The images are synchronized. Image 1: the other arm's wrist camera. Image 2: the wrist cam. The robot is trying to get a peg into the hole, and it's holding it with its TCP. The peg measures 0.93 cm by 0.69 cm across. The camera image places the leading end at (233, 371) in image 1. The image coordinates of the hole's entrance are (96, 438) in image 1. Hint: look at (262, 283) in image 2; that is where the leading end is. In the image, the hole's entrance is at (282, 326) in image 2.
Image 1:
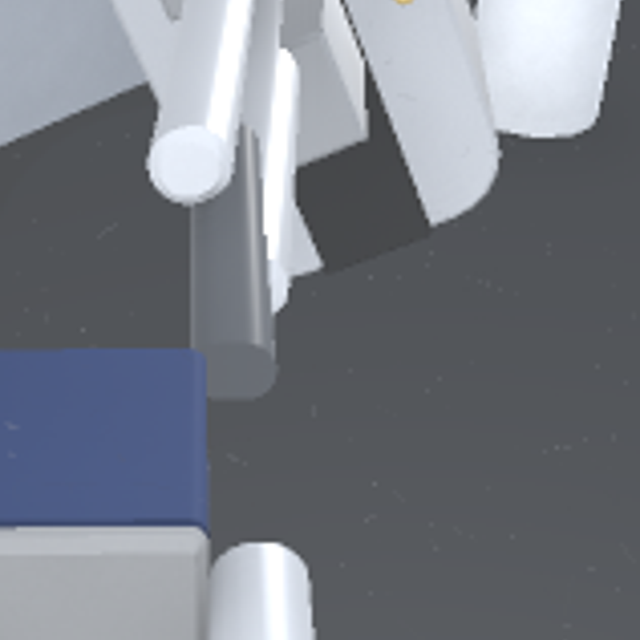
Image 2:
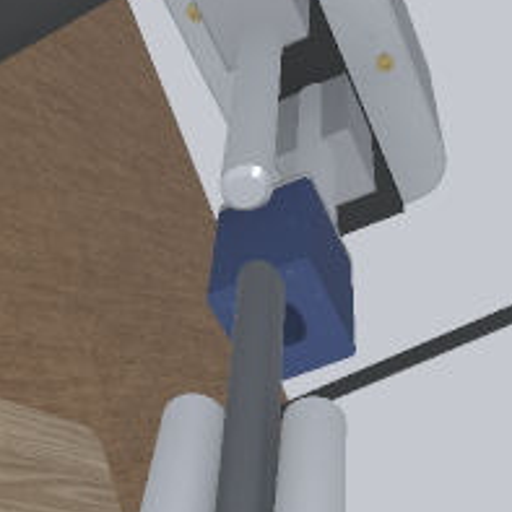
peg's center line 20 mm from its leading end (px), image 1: (230, 286)
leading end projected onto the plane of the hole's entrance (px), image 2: (263, 257)
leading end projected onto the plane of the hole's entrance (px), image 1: (234, 412)
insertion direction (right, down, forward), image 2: [-0.01, -0.69, 0.72]
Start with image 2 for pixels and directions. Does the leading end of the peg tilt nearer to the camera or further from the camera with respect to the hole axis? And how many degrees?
0.0°
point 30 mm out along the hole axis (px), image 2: (278, 431)
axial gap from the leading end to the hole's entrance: 8 mm
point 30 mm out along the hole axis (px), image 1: (107, 304)
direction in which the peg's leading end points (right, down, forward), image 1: [0.04, 0.65, -0.76]
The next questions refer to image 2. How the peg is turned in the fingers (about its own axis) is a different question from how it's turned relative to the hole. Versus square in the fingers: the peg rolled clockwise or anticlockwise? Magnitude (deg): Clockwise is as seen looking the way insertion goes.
24.1° anticlockwise
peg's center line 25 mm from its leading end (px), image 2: (255, 373)
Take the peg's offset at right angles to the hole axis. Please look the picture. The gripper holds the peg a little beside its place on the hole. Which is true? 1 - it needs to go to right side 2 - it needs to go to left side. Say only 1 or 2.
1
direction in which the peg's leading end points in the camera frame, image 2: [-0.01, -0.69, 0.72]
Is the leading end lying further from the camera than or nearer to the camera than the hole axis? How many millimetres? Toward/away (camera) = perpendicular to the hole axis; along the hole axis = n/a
14 mm nearer
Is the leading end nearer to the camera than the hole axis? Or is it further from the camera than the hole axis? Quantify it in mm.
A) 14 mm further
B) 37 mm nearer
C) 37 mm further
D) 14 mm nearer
D
